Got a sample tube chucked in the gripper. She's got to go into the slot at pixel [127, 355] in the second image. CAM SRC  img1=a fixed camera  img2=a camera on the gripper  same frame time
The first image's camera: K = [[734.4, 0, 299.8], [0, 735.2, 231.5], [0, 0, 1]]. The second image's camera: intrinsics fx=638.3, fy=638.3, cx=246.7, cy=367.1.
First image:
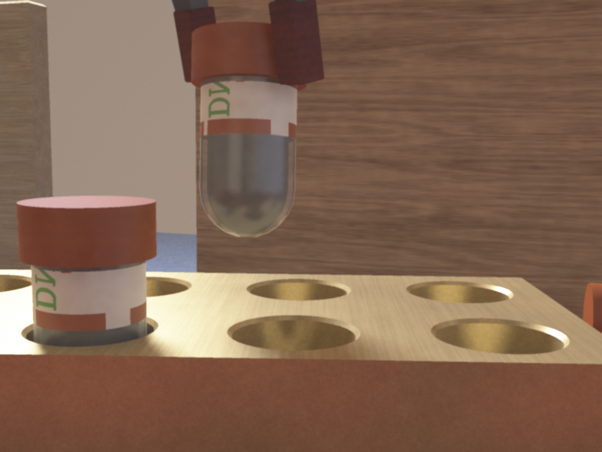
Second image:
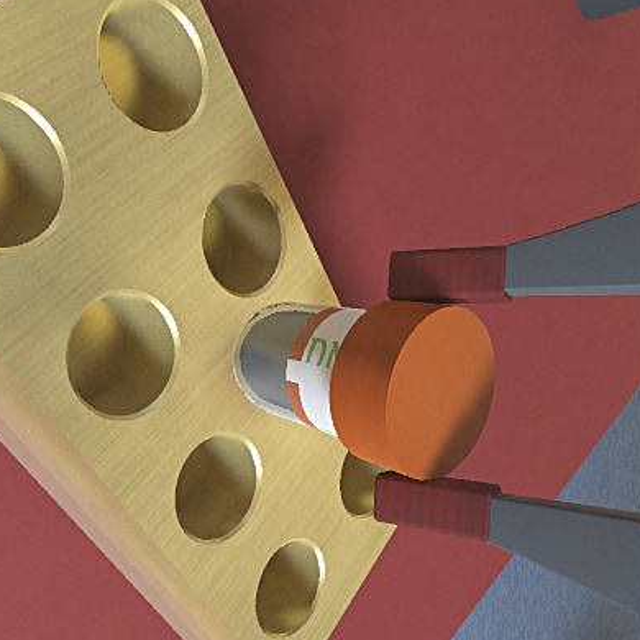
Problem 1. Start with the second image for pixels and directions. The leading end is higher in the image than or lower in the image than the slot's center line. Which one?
higher

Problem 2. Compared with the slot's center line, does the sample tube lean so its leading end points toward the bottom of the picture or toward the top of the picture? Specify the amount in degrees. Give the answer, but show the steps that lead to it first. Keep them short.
Leading end at [254, 350]
50 mm back along its center line: [416, 388]
If it were straight, that would be at [432, 369]
The difference has a component of 20.8 px toward the bottom of the picture
At about 5.2 px/mm, that's 20.8 / 5.2 = 4.0 mm
Its rear end leans asin(4.0 / 50) = 5° that way, so its leading end points toward the top of the picture
Answer: up, 5°

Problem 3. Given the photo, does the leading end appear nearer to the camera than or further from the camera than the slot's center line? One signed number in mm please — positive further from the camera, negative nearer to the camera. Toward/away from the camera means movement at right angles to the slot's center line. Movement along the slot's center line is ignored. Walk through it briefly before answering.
The second image: leading end at [254, 350], slot at [127, 355]
The first image: leading end at [246, 236], slot at [298, 288]
Let g be the gap along the axis, d the offset away from the second image's camera, and s the offset downward in the second image
s ≈ -4.9 mm
In the second image it looks 31.1 mm out along the axis: 0.54 g + 0.84 d + 0.02 s = 31.1
In the first image it looks 14.6 mm out along the axis: 0.98 g - 0.14 d + 0.15 s = 14.6
Solving: g = 19.2 mm, d = 24.8 mm
Answer: 24.8

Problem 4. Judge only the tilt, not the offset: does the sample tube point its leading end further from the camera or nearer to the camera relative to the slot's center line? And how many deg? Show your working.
Leading end at [254, 350]
50 mm back along its center line: [416, 388]
If it were straight, that would be at [432, 369]
The difference has a component of 11.4 px nearer to the camera
At about 2.79 px/mm, that's 11.4 / 2.79 = 4.1 mm
Its rear end leans asin(4.1 / 50) = 5° that way, so its leading end points further from the camera
Answer: further, 5°
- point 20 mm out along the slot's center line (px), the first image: [299, 225]
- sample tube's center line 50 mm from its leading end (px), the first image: [249, 59]
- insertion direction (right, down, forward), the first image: [-0.01, 0.99, 0.13]
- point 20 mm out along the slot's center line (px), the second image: [175, 362]
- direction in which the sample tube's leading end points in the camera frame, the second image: [-0.61, -0.16, 0.78]
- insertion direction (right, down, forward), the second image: [-0.68, -0.09, 0.73]
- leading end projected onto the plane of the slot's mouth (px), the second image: [206, 345]
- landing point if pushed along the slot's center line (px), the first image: [246, 303]
